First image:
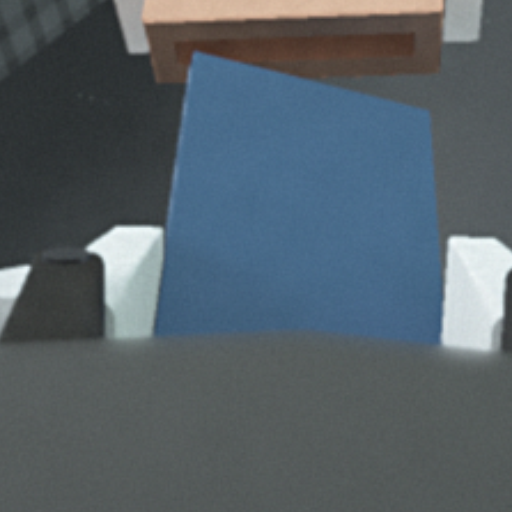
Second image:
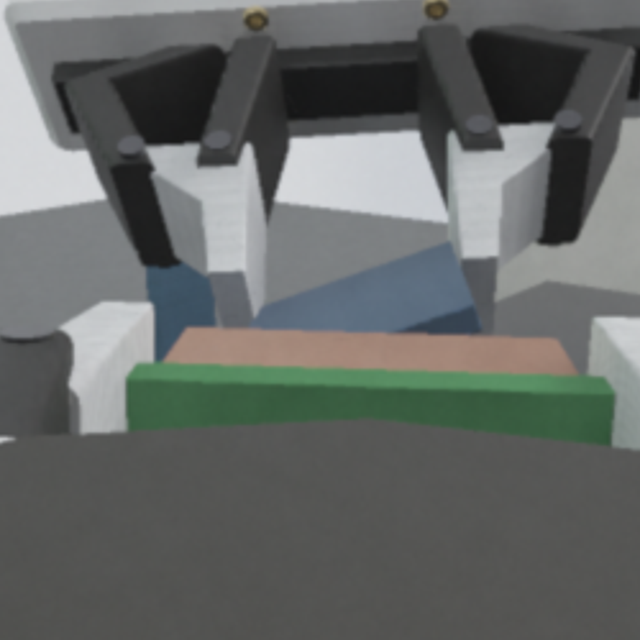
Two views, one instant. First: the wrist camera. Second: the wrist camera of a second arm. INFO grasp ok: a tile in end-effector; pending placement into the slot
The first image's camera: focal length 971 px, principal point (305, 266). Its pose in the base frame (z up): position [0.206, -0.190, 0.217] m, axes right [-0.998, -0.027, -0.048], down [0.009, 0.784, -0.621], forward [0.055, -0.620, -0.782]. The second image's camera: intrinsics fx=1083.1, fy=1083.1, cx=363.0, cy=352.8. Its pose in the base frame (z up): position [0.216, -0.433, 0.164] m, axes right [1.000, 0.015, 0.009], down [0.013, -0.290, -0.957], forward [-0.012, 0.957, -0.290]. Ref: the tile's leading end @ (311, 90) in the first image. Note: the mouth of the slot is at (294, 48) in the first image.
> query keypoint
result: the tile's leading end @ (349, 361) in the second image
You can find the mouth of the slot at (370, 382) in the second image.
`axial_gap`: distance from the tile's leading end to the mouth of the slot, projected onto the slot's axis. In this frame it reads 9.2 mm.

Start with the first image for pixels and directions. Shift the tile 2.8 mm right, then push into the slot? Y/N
No. That move goes the wrong way. Twist the tile 21° counterclockwise, as seen from its tail end. Move the tile 2.8 mm left. Then guide it straight in.
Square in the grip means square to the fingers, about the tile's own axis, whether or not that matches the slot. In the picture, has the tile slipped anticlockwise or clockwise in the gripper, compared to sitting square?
clockwise
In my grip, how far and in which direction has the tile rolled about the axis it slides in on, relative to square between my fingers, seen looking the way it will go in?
16° clockwise
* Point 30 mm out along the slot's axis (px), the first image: (286, 198)
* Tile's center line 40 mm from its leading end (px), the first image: (303, 318)
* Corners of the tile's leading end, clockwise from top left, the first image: (194, 50), (429, 109), (419, 127), (189, 69)
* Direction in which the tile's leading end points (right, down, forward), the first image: [0.03, -0.80, 0.60]
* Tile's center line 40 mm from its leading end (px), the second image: (355, 296)
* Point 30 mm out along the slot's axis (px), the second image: (372, 324)
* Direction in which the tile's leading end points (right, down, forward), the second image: [-0.01, 0.26, -0.96]
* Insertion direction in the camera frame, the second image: [-0.01, 0.26, -0.96]
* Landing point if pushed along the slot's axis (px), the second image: (347, 381)
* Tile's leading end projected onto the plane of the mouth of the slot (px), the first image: (312, 48)
